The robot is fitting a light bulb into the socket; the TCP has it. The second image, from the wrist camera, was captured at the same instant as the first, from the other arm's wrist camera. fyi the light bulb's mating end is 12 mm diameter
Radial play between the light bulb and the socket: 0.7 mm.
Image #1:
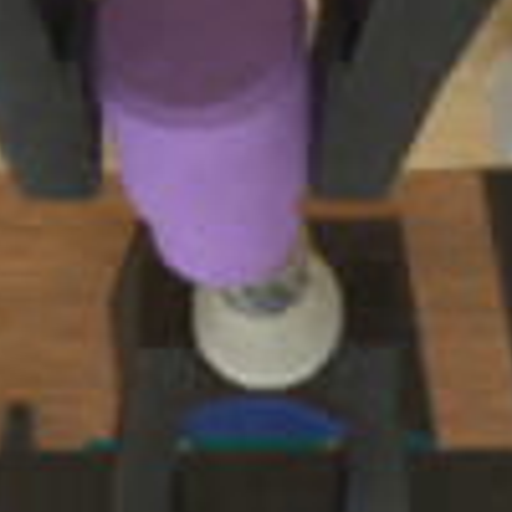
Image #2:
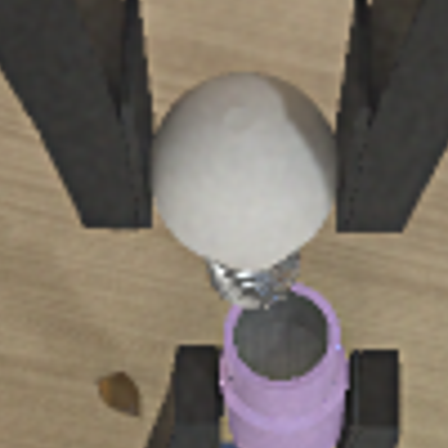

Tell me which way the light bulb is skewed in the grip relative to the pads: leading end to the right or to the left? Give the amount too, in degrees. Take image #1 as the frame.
left, 3°
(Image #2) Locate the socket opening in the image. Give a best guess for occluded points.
[281, 335]
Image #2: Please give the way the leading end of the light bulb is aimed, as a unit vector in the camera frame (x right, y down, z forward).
[0.06, 0.31, 0.95]
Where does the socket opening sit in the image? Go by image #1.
[224, 217]
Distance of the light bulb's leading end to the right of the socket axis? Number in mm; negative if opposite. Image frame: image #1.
+3.7
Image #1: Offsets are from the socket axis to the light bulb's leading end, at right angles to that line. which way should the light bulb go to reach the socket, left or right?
left
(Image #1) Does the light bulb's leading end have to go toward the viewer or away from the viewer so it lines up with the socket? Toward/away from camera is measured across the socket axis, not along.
toward
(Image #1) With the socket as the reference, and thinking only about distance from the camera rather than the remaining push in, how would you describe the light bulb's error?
Further from the camera than the target
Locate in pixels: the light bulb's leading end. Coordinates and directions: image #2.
[253, 267]
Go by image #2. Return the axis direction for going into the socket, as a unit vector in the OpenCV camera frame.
[0.06, 0.31, 0.95]
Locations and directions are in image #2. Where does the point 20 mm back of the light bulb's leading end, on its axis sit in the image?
[246, 192]
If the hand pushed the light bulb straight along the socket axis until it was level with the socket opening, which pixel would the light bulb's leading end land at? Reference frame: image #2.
[257, 309]
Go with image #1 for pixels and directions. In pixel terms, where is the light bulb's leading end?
[259, 237]
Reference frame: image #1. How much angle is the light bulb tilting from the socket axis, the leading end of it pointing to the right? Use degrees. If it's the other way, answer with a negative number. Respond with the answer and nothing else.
0
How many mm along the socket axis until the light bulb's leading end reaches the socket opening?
14.0 mm
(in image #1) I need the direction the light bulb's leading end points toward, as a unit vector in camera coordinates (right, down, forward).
[-0.08, -0.29, -0.95]
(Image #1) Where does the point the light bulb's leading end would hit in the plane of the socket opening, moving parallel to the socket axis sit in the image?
[254, 185]
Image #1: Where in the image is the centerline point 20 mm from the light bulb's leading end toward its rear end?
[265, 299]
